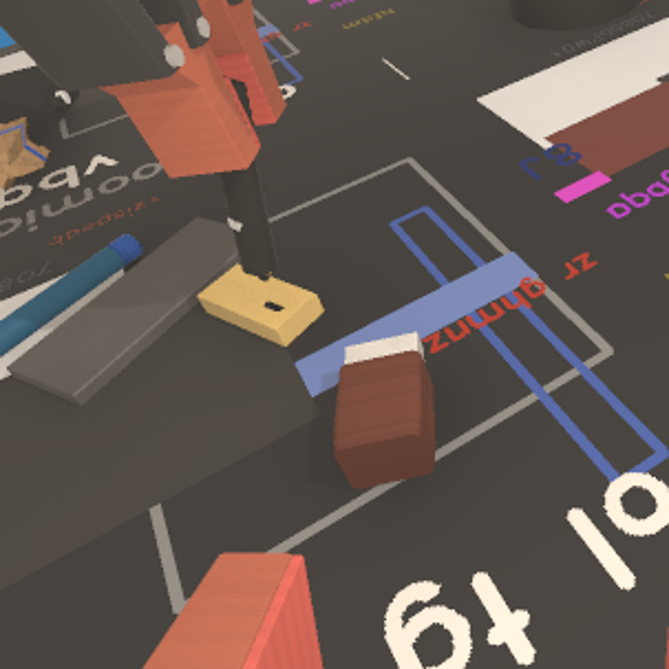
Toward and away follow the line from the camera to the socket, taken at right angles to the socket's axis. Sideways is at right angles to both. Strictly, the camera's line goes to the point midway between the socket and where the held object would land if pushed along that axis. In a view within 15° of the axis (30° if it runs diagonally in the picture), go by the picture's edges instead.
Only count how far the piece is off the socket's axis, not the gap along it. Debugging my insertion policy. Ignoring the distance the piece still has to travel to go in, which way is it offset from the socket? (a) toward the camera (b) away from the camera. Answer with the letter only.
a
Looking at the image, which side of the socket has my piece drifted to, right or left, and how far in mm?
Right, 1.1 mm
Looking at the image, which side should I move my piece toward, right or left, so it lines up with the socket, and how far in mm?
Left, 1.1 mm
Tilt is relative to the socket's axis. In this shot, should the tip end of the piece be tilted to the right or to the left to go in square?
It should be tilted to the right.
